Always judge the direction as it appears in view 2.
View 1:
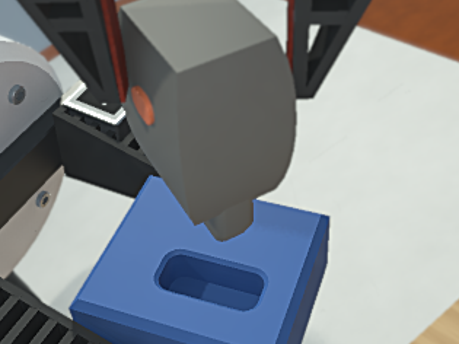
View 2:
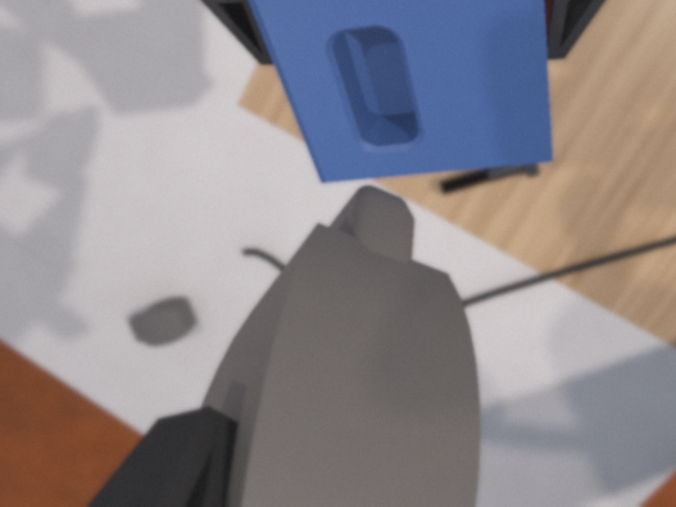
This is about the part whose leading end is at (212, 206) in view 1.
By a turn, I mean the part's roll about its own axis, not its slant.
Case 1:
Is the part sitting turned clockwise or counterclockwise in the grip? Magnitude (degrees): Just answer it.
Counterclockwise, 30 degrees
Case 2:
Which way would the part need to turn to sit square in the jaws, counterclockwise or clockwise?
Clockwise
